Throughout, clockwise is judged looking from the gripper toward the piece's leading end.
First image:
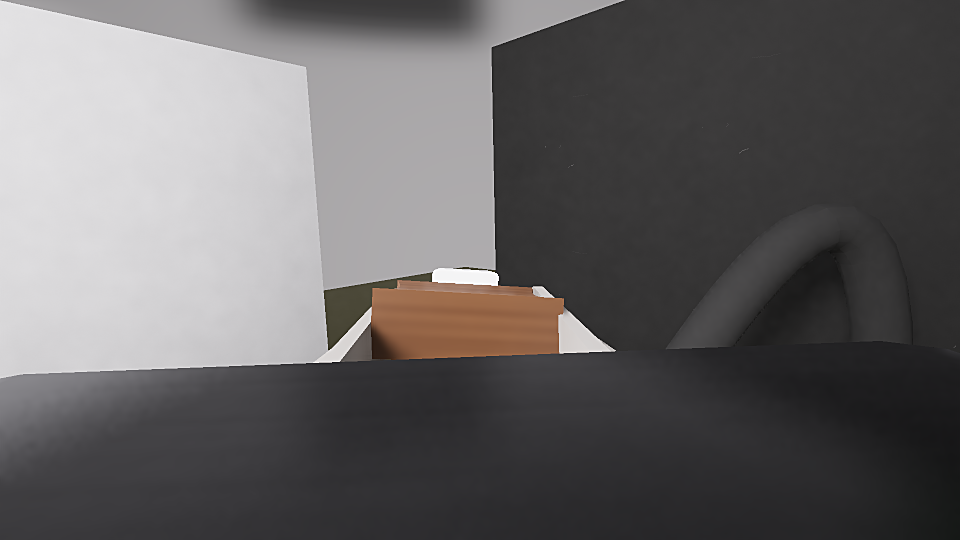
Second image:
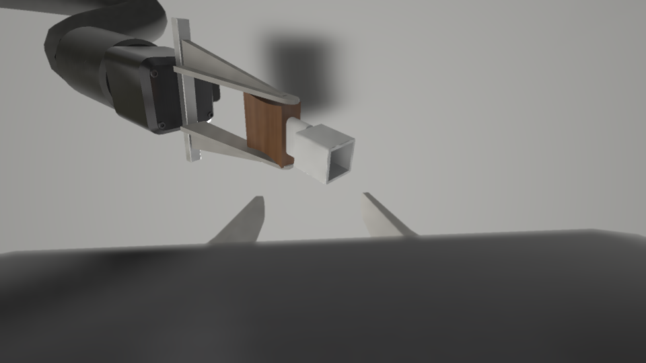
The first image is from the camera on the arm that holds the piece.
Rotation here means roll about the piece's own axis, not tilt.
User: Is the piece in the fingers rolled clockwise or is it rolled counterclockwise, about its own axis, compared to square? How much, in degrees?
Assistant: clockwise, 5°
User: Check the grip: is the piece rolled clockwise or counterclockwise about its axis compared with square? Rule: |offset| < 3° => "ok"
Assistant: clockwise
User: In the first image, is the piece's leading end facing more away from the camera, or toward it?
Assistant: away
